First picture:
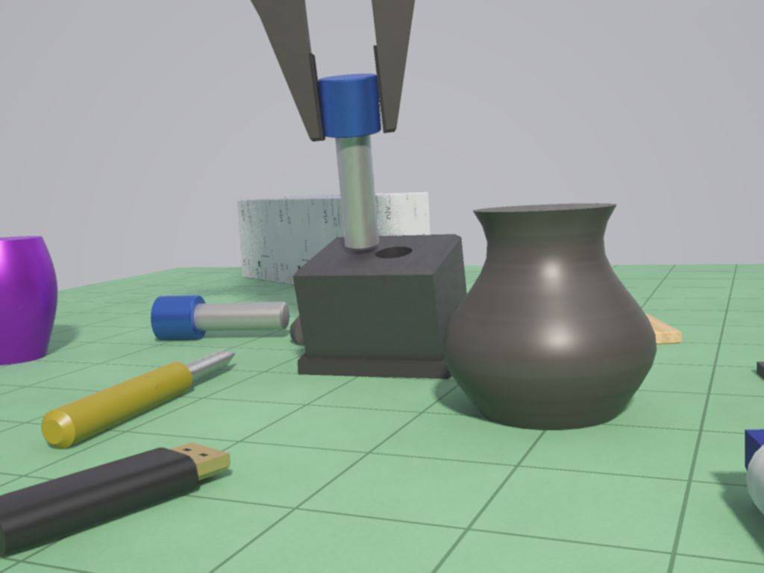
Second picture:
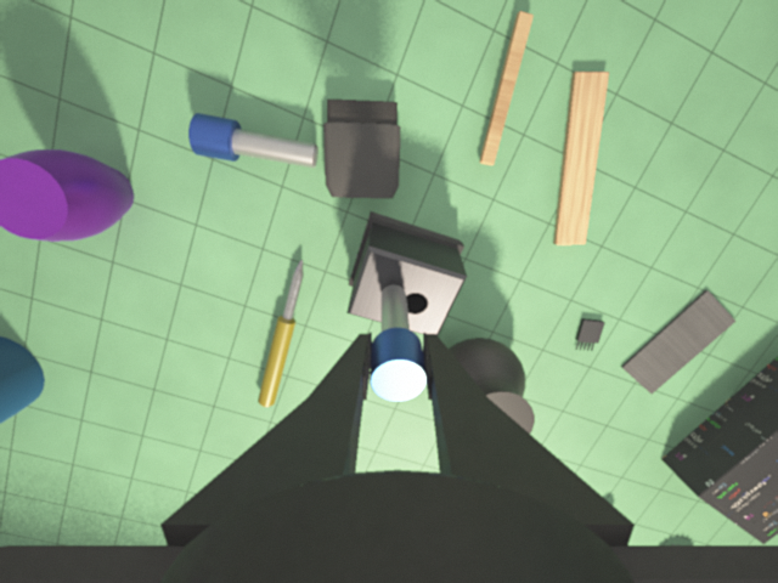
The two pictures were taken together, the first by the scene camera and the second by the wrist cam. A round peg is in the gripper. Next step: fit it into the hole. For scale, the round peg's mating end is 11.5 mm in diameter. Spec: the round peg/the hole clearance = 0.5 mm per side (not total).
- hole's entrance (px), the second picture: [415, 303]
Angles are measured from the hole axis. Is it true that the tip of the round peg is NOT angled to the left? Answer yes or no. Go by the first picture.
no
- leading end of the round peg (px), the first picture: [362, 246]
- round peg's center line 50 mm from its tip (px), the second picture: [397, 369]
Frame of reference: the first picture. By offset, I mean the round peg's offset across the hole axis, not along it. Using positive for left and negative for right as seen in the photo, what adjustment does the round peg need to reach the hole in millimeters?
-10 mm
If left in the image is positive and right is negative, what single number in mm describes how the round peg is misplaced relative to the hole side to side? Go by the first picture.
+10 mm
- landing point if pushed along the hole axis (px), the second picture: [393, 292]
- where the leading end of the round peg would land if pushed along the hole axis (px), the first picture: [362, 250]
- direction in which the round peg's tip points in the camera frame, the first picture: [0.08, 0.95, 0.32]
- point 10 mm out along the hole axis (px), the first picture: [390, 223]
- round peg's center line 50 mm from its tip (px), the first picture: [349, 94]
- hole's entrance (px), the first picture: [393, 252]
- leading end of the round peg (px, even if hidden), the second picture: [393, 294]
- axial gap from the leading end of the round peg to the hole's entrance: 2 mm
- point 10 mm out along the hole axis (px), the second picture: [416, 315]
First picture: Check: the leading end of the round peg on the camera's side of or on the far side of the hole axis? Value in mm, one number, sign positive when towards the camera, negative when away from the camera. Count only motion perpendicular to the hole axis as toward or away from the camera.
-6
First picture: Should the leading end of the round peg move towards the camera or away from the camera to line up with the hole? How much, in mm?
towards, 6 mm
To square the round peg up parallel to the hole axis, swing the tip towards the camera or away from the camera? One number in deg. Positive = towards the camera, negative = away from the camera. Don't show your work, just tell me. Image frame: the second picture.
1
